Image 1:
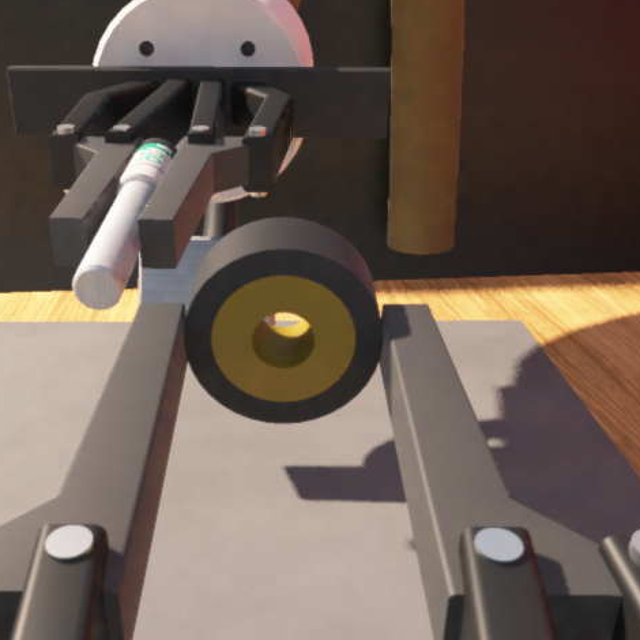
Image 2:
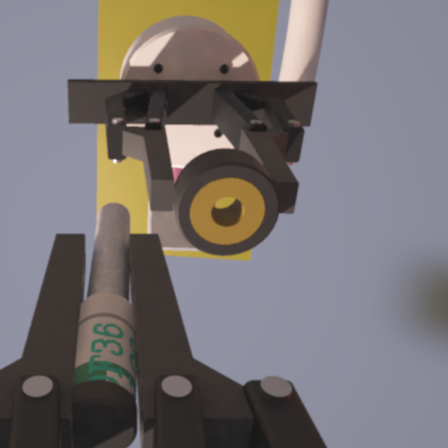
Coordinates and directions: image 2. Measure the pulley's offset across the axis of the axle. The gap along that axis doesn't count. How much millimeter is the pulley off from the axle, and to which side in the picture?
33.2 mm to the right
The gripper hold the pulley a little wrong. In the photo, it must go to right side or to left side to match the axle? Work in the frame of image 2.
Left side
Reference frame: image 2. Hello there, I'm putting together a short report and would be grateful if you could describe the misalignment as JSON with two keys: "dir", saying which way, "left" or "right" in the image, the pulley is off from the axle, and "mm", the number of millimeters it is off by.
{"dir": "right", "mm": 33.2}
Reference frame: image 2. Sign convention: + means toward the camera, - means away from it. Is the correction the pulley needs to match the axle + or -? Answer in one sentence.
The correction is +.
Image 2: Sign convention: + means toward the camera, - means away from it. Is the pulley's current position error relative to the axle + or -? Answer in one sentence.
The error is -.
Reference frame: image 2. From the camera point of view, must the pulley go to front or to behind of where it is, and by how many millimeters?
To front, 8.3 mm
